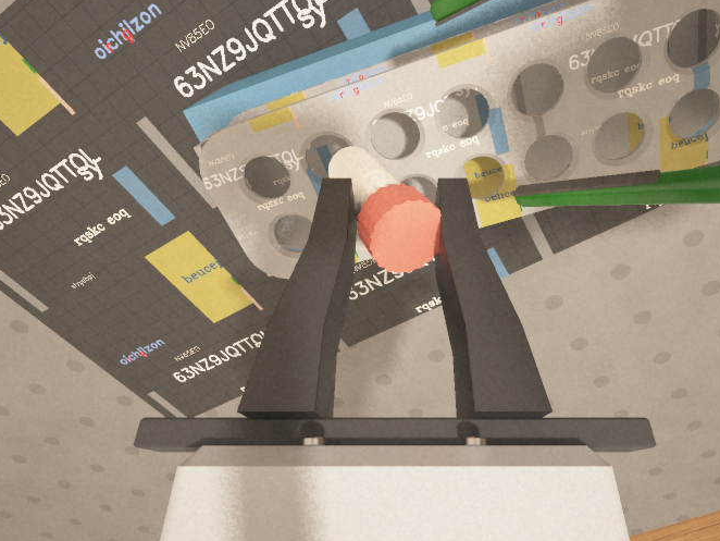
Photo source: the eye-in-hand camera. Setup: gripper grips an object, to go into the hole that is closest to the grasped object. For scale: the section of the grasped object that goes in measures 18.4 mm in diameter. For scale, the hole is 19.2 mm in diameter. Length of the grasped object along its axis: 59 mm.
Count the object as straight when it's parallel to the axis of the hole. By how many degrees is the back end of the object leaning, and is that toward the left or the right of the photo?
19°, toward the right.

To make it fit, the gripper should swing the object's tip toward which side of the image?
Right

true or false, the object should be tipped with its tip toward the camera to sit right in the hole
true

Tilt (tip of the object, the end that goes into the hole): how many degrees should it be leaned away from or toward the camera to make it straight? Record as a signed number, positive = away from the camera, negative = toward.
-9°
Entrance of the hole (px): x=328, y=159
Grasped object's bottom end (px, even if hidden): x=350, y=168
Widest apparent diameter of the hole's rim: 49 px
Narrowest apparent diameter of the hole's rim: 45 px
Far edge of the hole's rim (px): x=322, y=180
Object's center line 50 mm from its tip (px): x=397, y=223
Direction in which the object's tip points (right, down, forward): [-0.36, -0.44, 0.82]
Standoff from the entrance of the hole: 3 mm
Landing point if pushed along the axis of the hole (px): x=351, y=165
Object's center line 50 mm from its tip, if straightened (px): x=335, y=232
